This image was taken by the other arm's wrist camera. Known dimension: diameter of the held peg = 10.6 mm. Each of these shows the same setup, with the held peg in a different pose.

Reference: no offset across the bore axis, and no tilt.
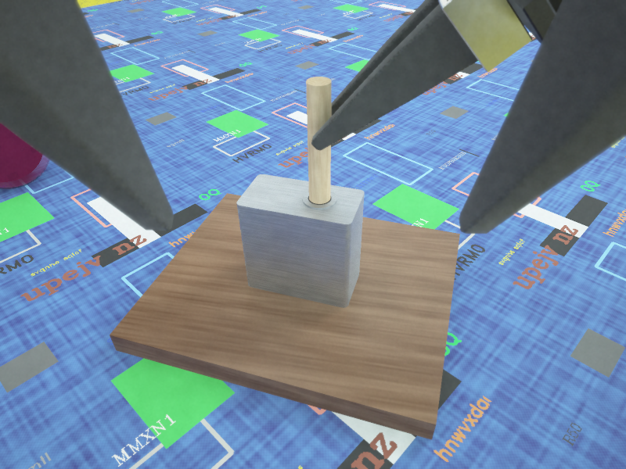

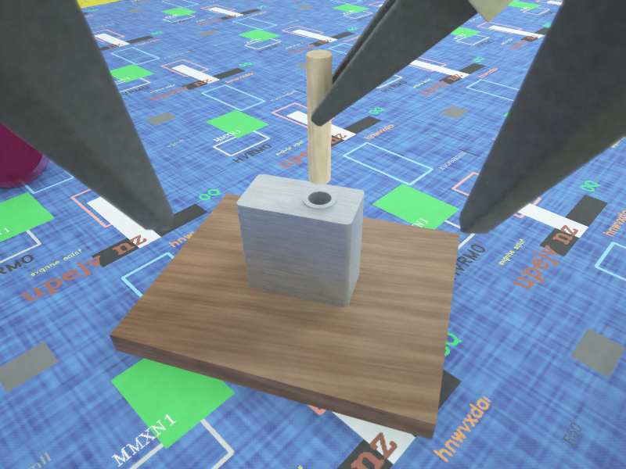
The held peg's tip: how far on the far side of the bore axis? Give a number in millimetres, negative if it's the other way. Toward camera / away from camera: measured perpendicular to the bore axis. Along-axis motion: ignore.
0
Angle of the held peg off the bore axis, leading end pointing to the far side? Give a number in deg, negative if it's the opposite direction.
0
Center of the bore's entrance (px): (319, 198)
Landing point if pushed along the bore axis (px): (319, 198)
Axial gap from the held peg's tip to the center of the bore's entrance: 11 mm

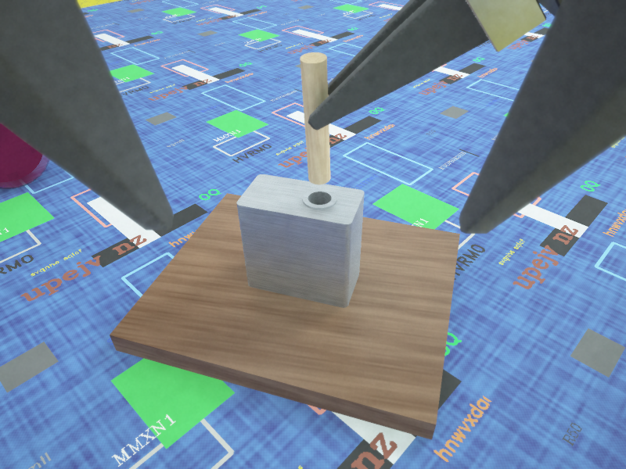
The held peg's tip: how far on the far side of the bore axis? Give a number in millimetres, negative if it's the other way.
0
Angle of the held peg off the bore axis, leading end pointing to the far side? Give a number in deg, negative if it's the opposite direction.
5
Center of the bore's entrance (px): (319, 198)
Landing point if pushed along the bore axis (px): (319, 198)
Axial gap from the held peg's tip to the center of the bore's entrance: 12 mm

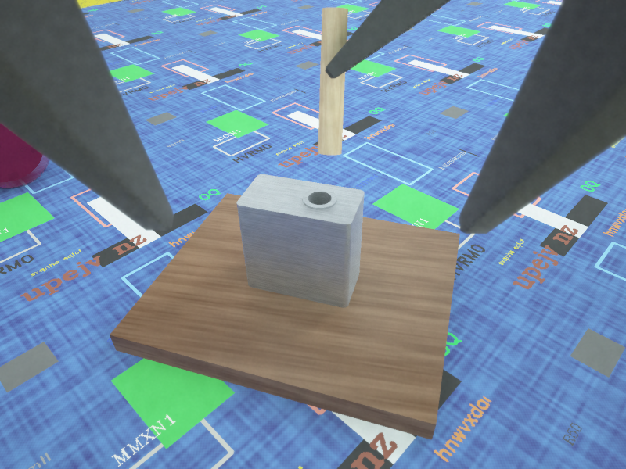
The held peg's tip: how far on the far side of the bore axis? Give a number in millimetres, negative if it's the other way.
-6
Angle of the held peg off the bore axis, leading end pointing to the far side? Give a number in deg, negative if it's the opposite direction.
-19
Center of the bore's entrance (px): (319, 198)
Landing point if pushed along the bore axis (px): (329, 204)
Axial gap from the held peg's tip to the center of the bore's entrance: 28 mm

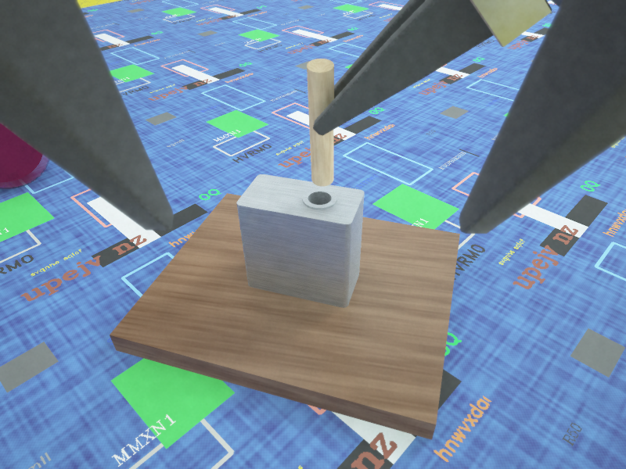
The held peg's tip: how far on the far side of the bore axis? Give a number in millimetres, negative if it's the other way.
0
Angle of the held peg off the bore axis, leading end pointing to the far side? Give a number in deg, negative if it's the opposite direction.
10
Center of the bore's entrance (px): (319, 198)
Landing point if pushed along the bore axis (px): (322, 198)
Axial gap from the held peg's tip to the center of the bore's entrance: 11 mm

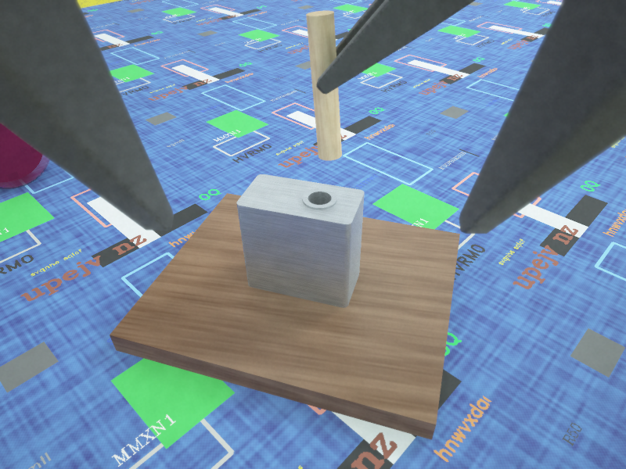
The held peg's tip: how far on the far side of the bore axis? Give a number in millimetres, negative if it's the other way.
-6
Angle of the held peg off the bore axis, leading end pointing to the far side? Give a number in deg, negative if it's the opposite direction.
-4
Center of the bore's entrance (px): (319, 198)
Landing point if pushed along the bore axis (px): (329, 205)
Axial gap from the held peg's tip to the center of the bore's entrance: 27 mm

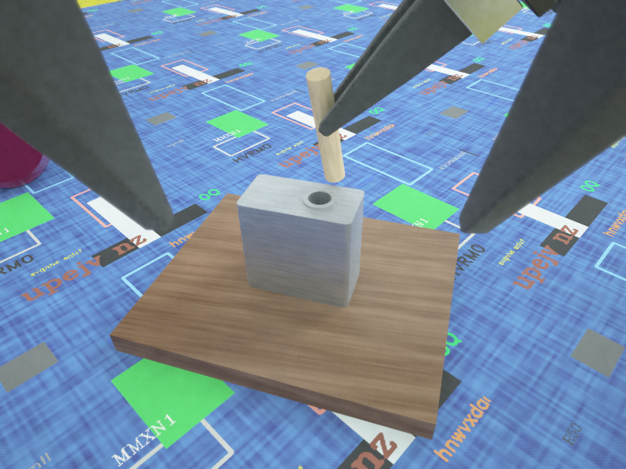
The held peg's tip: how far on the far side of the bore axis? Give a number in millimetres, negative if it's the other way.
17
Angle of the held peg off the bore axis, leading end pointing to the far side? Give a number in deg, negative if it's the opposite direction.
11
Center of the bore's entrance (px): (319, 198)
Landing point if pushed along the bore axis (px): (334, 179)
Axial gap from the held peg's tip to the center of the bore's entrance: 2 mm
